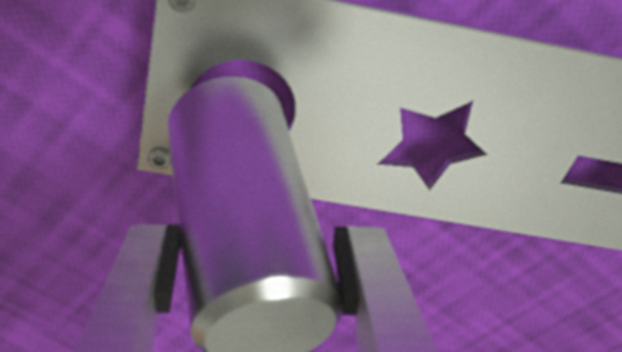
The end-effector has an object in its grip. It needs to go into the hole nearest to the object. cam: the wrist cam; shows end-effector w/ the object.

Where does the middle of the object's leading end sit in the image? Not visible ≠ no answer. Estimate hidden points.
(224, 117)

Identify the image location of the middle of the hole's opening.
(241, 110)

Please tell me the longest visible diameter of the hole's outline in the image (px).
110 px

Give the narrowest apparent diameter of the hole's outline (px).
95 px

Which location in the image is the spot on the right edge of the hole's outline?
(296, 113)

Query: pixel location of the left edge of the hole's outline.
(186, 106)

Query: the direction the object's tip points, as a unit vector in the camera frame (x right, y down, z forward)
[-0.17, -0.71, 0.69]

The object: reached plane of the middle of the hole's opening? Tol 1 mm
No

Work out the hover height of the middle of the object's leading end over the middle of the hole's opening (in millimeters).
9 mm

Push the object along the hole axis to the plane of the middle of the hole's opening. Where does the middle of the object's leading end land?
(225, 98)

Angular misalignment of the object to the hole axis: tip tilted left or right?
Left

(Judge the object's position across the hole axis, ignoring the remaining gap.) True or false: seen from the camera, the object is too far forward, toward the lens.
True

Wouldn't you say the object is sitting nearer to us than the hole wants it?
Yes

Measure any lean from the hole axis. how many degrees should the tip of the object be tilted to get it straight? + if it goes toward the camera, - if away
-9.7°

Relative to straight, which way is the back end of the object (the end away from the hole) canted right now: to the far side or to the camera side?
Far side
